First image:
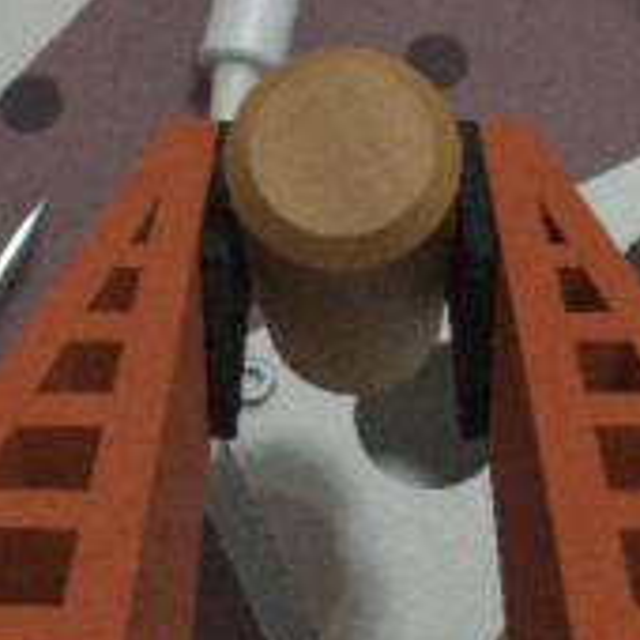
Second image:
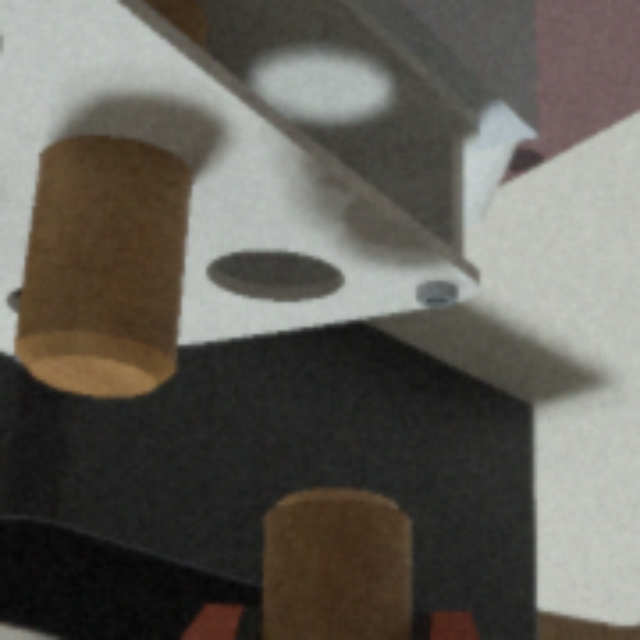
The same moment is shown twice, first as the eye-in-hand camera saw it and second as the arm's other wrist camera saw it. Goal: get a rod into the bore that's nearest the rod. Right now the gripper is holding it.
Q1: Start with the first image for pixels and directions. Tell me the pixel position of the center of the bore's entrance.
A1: [431, 413]

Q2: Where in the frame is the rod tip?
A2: [354, 313]

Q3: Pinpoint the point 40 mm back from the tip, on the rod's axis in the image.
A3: [344, 179]

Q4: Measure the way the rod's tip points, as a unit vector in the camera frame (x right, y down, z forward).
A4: [0.02, 0.29, 0.96]

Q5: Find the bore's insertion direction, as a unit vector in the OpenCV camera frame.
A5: [0.00, 0.35, 0.94]

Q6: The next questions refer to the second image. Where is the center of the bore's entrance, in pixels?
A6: [275, 276]

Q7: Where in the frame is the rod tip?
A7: [337, 505]

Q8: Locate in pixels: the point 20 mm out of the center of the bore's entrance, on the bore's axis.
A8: [266, 425]

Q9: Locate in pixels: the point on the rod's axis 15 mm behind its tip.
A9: [336, 622]

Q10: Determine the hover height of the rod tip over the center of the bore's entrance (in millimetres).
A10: 29.5 mm

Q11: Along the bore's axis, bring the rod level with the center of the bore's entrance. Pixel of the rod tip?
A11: [345, 284]

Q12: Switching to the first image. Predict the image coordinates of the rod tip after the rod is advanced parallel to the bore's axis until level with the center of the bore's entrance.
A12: [354, 393]

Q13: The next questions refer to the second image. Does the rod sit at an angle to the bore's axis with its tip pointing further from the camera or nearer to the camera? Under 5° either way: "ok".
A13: ok

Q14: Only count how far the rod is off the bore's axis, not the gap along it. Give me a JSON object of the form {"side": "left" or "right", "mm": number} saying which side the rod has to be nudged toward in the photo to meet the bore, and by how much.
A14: {"side": "left", "mm": 9.0}

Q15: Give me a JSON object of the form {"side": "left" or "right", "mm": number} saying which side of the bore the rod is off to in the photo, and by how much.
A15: {"side": "right", "mm": 9.0}

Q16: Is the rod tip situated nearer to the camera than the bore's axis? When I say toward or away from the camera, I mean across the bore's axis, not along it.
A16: no

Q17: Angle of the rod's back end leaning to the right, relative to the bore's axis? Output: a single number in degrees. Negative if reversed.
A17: 1

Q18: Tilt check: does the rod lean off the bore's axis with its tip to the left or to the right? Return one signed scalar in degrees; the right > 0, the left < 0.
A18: -1

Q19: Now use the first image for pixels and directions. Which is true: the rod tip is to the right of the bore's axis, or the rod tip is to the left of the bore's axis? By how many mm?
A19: left, 9.0 mm

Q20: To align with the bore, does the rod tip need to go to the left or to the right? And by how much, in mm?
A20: right, 9.0 mm

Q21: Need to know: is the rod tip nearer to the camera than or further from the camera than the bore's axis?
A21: further

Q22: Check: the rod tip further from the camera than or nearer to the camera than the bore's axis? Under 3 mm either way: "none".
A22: none
